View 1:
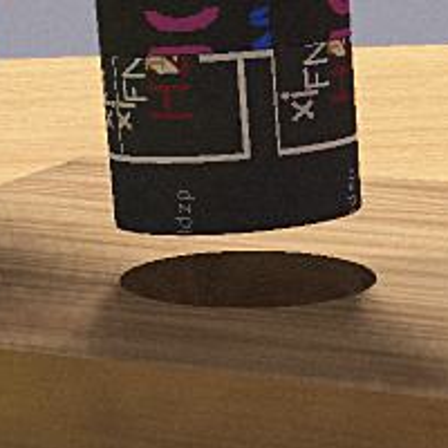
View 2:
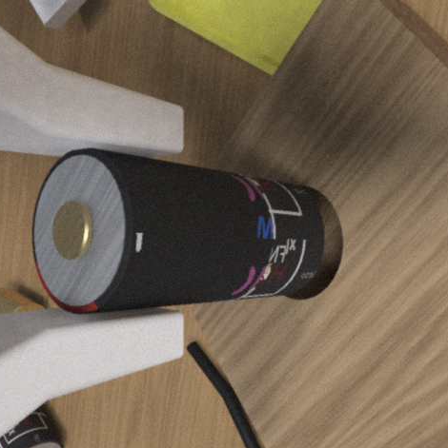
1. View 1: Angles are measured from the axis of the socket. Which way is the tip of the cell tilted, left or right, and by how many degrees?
Right, 4 degrees

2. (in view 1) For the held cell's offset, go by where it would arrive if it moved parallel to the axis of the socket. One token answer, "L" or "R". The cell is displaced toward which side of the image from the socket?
L

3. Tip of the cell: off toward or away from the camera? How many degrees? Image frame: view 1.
Toward, 4°

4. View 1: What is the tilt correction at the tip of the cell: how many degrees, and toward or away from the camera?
4° away from the camera
